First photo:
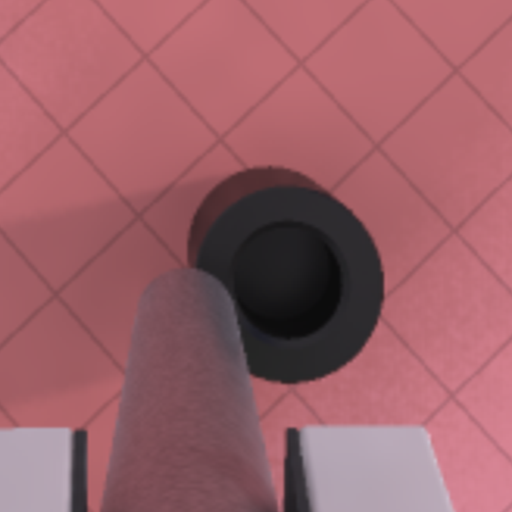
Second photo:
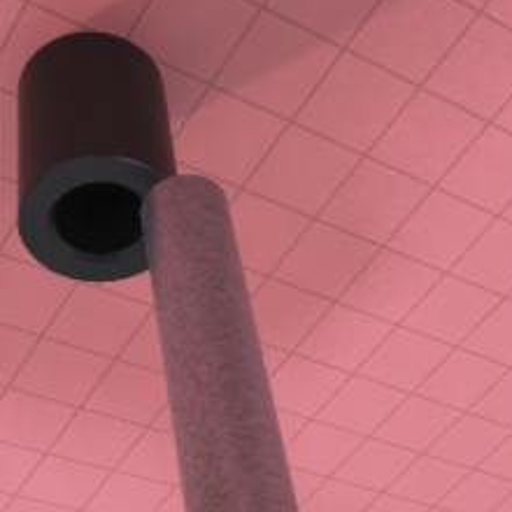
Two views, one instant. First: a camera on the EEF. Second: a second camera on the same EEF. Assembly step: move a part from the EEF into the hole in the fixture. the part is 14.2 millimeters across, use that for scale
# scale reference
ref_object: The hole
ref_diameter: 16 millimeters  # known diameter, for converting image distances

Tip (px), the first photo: [185, 319]
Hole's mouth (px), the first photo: [288, 284]
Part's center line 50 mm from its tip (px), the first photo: [187, 393]
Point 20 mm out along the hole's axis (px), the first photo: [302, 306]
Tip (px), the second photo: [184, 209]
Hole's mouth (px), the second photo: [101, 223]
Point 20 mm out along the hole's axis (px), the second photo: [107, 304]
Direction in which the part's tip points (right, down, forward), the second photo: [-0.18, -0.71, 0.69]
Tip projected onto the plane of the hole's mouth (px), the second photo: [180, 180]
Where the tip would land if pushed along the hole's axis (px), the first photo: [184, 310]

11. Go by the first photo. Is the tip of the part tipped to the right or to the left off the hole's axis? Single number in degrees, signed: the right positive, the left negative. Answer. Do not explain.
1.1

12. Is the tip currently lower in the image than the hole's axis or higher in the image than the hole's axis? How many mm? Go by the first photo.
Lower, 3.8 mm

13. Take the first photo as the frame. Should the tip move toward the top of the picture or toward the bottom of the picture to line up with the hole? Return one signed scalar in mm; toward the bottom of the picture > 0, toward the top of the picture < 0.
-3.8

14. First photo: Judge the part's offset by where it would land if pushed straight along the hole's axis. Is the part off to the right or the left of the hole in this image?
The left

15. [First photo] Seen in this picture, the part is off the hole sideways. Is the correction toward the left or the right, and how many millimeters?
Toward the right, 15.3 mm

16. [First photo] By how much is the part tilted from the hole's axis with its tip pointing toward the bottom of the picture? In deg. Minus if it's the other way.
0.7

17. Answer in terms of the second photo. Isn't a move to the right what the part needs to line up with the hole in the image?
No

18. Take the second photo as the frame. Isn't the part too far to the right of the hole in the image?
Yes
